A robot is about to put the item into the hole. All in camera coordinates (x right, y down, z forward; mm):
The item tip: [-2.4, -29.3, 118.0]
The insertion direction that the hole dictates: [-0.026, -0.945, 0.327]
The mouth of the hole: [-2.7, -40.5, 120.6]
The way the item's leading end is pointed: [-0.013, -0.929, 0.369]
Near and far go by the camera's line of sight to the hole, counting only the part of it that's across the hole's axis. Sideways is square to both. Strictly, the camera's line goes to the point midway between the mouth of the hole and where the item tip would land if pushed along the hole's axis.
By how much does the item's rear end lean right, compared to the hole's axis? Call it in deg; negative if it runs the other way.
-1
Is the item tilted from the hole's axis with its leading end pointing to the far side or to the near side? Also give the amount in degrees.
3° to the far side
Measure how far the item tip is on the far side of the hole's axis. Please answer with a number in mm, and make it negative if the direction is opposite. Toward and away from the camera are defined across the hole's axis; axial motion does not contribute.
1.2
